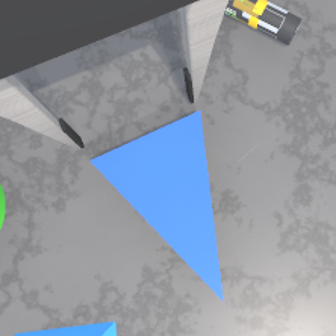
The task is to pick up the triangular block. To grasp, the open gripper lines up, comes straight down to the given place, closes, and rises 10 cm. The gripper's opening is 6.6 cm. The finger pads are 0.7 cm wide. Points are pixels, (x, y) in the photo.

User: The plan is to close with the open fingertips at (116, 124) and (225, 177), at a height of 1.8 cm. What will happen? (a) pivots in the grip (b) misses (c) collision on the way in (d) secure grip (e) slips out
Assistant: b
